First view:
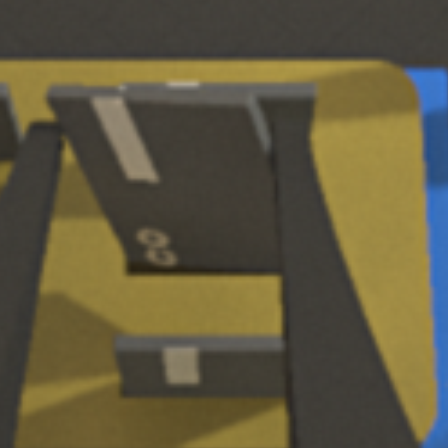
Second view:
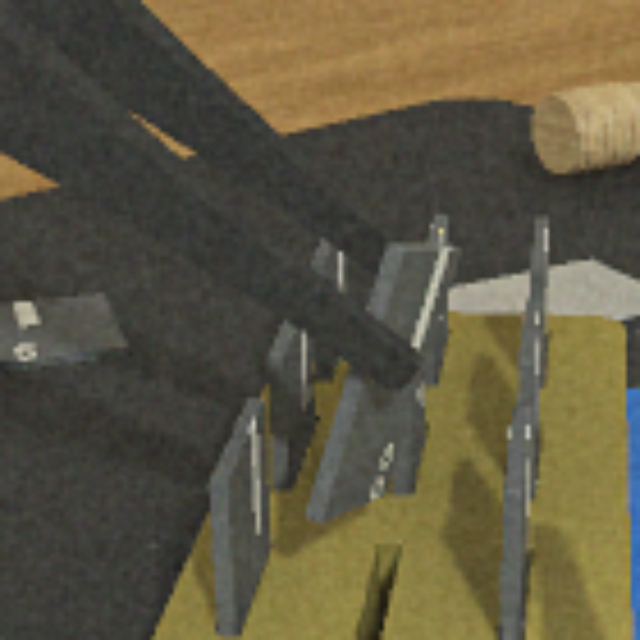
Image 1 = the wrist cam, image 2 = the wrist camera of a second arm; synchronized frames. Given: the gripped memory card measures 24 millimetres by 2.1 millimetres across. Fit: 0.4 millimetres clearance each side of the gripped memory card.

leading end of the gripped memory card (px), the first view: [219, 263]
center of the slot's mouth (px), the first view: [219, 264]
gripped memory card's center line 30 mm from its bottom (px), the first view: [151, 106]
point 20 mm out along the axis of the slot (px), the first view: [218, 209]
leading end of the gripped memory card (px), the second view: [347, 506]
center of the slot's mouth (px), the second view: [379, 588]
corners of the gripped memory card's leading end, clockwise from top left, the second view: [304, 517], [370, 490], [385, 496], [321, 524]
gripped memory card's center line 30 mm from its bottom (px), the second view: [422, 262]
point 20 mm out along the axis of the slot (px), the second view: [376, 436]
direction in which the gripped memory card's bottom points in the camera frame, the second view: [-0.29, 0.94, 0.19]
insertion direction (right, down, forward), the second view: [0.01, 0.91, 0.41]
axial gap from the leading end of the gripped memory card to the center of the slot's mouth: 11 mm
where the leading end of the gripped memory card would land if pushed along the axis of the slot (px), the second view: [349, 588]
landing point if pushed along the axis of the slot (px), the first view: [219, 290]
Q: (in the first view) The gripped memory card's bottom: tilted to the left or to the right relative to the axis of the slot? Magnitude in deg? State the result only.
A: right, 14°
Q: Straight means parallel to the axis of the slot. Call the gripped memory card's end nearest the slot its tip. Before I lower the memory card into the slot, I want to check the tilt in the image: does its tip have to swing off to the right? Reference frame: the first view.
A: No
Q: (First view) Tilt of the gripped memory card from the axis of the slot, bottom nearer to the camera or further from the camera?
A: nearer
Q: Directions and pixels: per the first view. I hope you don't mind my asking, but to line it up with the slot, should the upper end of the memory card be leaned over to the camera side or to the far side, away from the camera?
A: Camera side
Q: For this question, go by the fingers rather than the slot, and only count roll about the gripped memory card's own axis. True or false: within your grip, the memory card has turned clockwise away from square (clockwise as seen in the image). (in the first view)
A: True
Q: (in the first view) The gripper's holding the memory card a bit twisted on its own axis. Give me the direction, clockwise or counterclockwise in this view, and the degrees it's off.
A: Clockwise, 16°
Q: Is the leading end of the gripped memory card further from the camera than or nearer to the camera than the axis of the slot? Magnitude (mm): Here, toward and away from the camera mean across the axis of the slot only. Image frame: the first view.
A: nearer, 4 mm
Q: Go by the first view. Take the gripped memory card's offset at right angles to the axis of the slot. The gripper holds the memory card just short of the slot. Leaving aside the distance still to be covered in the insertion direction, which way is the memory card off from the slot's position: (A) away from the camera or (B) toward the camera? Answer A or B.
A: B
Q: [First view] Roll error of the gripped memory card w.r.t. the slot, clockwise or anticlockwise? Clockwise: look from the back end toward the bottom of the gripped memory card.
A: clockwise
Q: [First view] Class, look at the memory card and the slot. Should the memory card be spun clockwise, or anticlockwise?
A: anticlockwise
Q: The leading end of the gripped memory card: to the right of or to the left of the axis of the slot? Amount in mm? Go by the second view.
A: left, 4 mm
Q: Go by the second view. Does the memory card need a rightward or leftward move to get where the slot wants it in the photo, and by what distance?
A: Rightward, 4 mm
